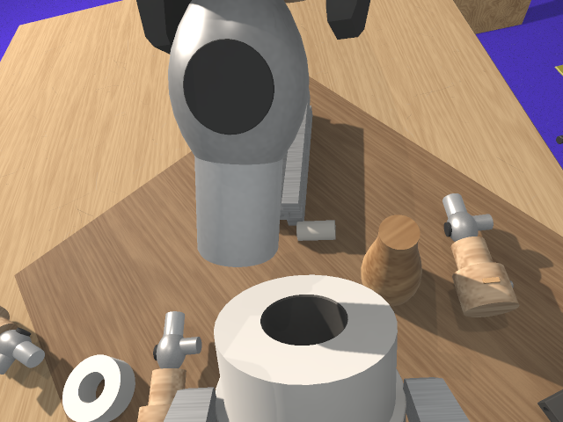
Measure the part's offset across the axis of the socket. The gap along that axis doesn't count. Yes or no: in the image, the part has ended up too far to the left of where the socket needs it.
Yes
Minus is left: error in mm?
-8.6 mm
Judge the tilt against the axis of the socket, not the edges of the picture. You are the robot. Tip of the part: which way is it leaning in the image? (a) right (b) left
b
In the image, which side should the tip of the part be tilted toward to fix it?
Right
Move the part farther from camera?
No
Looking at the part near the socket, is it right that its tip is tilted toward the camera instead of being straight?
No
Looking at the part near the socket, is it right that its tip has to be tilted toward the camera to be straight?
Yes
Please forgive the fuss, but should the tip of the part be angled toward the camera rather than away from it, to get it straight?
Yes
